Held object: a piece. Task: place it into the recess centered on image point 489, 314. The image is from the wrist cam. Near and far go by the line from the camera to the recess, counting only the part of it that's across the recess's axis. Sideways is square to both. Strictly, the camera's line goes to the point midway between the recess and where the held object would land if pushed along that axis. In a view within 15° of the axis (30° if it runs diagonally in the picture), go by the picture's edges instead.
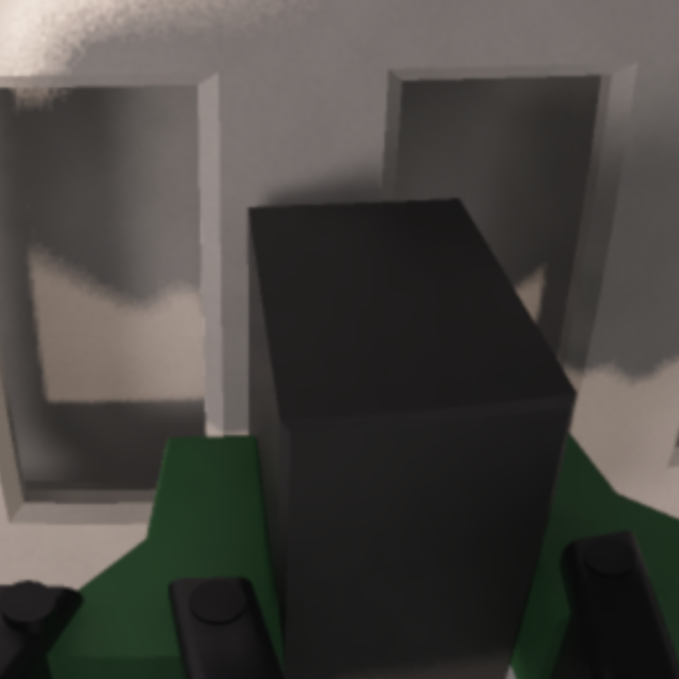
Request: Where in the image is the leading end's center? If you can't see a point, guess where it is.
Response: (343, 409)
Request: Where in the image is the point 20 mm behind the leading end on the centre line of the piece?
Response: (372, 526)
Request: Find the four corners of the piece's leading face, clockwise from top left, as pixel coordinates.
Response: (254, 209), (451, 201), (410, 554), (255, 567)
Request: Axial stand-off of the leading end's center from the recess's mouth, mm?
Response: 1.6 mm
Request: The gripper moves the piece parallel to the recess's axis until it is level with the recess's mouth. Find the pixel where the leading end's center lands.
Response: (341, 401)
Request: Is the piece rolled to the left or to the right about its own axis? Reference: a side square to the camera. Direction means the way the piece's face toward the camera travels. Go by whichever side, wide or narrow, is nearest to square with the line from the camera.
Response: right
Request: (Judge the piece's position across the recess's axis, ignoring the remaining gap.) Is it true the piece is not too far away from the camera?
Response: No
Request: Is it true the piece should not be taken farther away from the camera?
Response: Yes
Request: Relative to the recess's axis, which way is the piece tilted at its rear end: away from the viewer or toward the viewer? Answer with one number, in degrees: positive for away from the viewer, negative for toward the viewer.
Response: -1
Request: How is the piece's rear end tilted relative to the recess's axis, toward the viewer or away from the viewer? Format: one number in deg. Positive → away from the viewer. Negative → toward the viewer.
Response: -1
